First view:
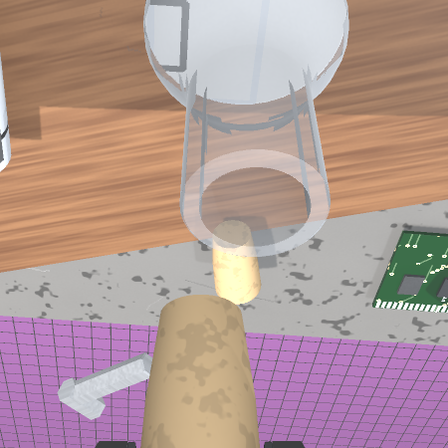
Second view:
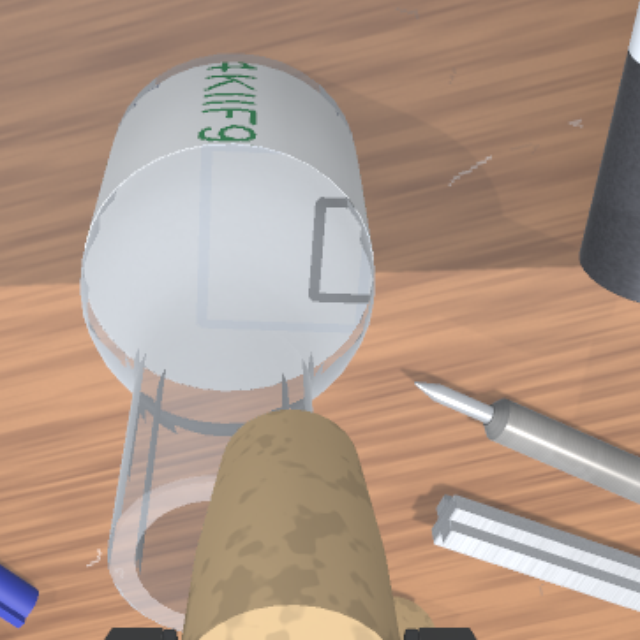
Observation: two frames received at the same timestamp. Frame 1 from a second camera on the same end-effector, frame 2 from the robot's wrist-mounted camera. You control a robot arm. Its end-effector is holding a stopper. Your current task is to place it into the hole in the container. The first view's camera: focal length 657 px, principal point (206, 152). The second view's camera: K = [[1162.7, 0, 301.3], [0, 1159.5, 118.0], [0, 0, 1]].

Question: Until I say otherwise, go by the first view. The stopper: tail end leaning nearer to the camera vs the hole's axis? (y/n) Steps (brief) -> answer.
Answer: If it were straight, the stopper would be seen about 54° from end-on
It's seen about 60° from end-on
Its tail end leans 60 - 54 = 6° further from the camera, so its leading end points nearer to the camera
Final answer: no

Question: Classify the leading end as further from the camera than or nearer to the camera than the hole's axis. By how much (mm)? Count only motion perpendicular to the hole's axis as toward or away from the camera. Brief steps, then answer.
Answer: The first view: leading end at (201, 316), hole at (254, 209)
The second view: leading end at (290, 469), hole at (214, 561)
Let g be the gap along the axis, d the offset away from the first view's camera, and s the offset to the right in the first view
s ≈ -7.7 mm
In the first view it looks 15.3 mm out along the axis: 0.71 g + 0.7 d + 0.04 s = 15.3
In the second view it looks -7.6 mm out along the axis: 0.71 g - 0.7 d + 0.07 s = -7.6
Solving: g = 6.0 mm, d = 16.2 mm
Final answer: 16.2 mm further
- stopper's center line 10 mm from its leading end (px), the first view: (200, 382)
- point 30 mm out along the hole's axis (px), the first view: (265, 417)
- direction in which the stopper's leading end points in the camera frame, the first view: [0.00, -0.72, 0.69]
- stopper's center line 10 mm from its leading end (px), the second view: (290, 546)
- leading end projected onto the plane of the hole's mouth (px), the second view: (289, 424)
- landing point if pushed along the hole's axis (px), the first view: (202, 284)

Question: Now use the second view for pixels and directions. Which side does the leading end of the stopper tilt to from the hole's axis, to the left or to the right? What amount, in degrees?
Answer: 1 degree right
